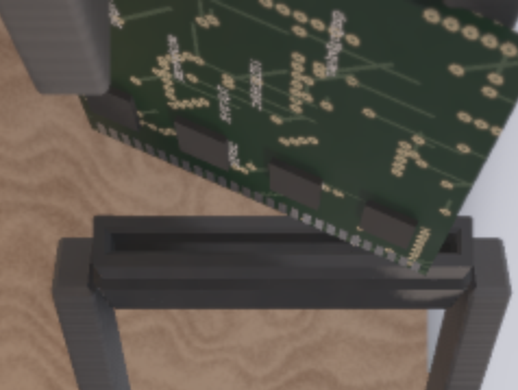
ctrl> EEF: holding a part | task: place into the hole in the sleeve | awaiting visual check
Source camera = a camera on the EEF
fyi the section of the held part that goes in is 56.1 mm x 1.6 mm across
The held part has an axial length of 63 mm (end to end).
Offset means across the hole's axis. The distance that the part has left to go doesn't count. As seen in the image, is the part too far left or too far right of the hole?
Too far left
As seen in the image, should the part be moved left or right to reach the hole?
Right
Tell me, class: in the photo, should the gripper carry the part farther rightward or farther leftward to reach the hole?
It should carry it farther rightward.
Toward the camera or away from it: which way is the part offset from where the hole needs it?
Away
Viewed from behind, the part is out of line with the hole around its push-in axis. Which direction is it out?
Clockwise
